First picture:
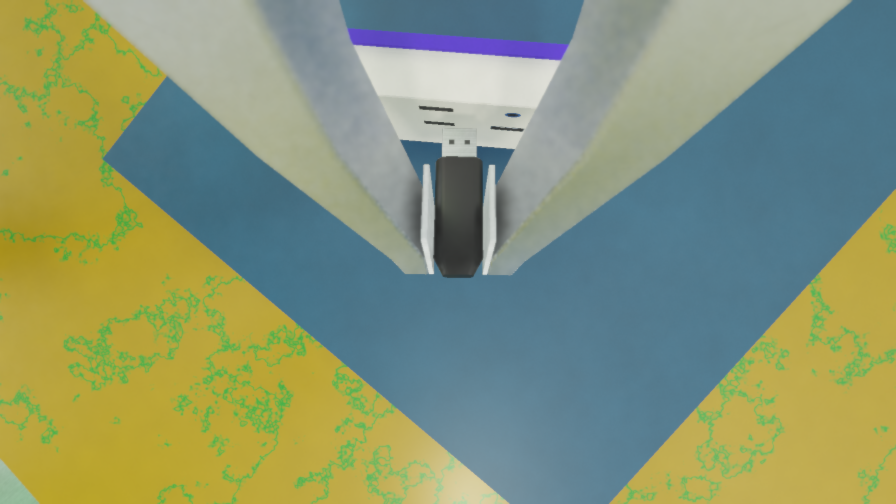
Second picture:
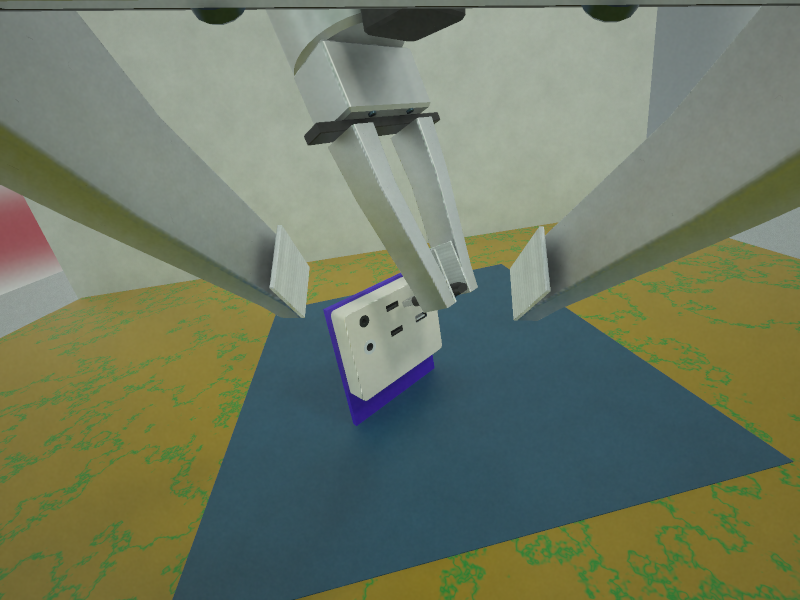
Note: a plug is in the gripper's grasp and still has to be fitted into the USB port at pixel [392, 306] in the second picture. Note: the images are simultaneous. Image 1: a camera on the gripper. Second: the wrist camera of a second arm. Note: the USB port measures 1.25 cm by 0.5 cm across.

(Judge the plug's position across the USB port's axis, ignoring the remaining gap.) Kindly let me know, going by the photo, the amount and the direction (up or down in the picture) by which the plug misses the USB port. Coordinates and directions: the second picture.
Up, 6 mm
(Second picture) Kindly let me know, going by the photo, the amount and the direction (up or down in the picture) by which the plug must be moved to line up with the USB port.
Down, 6 mm
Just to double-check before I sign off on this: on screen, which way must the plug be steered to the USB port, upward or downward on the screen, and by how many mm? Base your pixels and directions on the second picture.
Downward, 6 mm
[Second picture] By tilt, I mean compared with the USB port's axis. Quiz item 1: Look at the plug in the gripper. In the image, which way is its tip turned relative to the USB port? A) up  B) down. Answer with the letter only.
B
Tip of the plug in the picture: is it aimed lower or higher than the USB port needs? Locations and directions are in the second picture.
lower
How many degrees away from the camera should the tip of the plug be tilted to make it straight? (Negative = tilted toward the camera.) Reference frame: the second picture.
-7°
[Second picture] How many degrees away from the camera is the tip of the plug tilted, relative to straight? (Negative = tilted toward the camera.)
7°
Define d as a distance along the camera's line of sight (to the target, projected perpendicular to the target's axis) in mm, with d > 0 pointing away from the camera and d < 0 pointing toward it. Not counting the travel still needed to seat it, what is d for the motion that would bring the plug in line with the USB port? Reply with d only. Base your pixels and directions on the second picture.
-7
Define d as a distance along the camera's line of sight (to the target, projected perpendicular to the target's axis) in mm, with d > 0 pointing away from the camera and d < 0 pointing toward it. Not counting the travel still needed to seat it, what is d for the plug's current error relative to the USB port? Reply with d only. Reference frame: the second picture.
7
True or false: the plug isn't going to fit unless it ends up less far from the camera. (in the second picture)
True
